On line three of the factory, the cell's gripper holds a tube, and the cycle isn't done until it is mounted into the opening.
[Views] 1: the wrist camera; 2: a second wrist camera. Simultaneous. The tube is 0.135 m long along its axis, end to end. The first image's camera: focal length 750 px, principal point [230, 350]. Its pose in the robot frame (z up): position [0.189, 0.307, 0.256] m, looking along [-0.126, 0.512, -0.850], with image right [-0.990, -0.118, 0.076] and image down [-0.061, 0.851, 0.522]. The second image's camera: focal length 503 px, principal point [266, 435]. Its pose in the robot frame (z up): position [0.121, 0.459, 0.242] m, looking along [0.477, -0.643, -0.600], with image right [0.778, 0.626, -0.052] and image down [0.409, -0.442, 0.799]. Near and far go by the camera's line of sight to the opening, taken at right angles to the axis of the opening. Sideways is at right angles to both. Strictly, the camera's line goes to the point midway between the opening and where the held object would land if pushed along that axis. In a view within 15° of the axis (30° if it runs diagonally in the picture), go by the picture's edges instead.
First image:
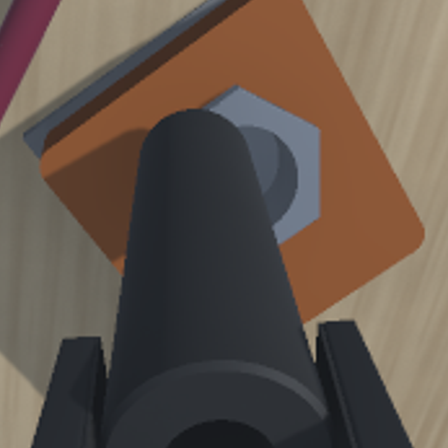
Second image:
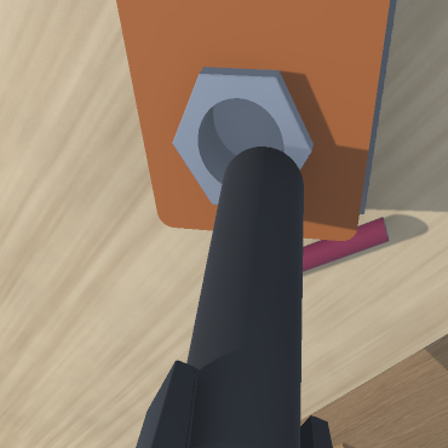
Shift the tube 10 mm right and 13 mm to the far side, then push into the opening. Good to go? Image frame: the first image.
Not yet. Swing the tube's tail end 6.4 degrees right, pivoting on its tip. Then make that move, and guide it straight in.
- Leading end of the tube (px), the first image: [195, 166]
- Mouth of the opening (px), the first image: [243, 182]
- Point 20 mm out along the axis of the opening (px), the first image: [257, 202]
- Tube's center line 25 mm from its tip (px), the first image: [197, 194]
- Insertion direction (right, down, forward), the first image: [-0.17, -0.46, 0.87]
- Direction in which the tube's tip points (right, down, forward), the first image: [-0.06, -0.51, 0.86]
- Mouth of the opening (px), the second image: [240, 147]
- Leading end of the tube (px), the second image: [263, 189]
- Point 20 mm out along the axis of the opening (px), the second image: [229, 173]
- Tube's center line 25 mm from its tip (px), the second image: [259, 224]
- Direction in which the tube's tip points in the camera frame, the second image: [0.05, -0.81, 0.58]
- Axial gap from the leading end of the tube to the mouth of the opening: 3 mm
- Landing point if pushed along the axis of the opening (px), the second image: [264, 185]
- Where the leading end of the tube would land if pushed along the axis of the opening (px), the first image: [193, 163]
